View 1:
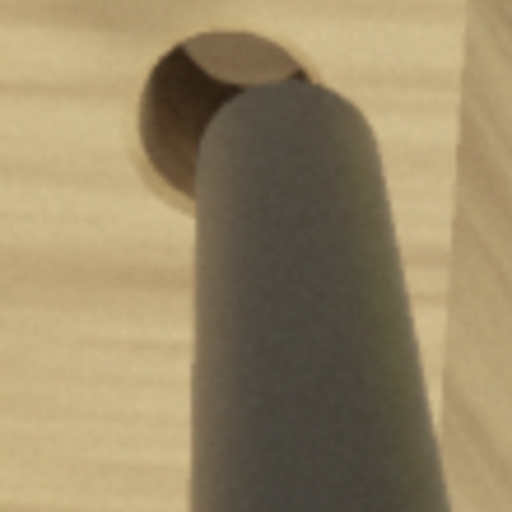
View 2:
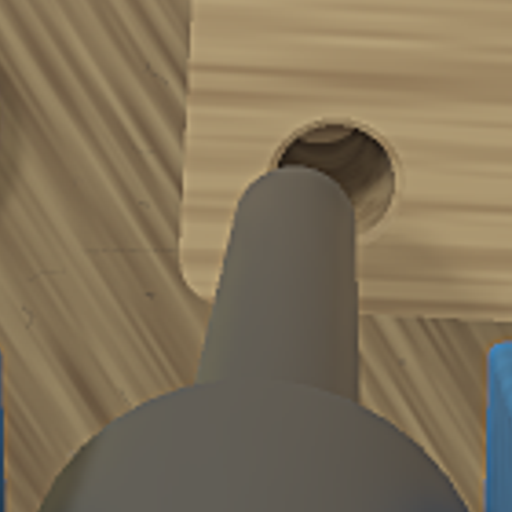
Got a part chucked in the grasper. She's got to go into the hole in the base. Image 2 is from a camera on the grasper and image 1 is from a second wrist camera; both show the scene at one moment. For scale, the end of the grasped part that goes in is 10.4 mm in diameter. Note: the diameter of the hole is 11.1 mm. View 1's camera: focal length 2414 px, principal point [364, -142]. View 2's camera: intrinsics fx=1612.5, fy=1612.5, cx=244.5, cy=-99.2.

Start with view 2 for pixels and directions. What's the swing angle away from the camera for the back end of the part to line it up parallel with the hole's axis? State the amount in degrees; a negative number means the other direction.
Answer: 4
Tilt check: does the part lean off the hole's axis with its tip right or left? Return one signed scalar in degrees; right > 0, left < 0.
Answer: 3
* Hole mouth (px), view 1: [227, 122]
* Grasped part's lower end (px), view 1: [289, 168]
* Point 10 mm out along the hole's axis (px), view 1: [217, 169]
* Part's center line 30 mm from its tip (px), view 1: [310, 406]
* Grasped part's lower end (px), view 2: [294, 226]
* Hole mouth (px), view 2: [335, 185]
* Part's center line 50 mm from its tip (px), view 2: [266, 496]
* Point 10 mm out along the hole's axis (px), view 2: [341, 224]
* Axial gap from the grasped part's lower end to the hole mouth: 10.1 mm
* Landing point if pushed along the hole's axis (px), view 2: [291, 186]
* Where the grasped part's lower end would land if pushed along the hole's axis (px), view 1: [294, 120]
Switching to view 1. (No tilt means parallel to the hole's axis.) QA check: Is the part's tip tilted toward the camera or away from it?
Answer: The tip is tilted 3° toward the camera.
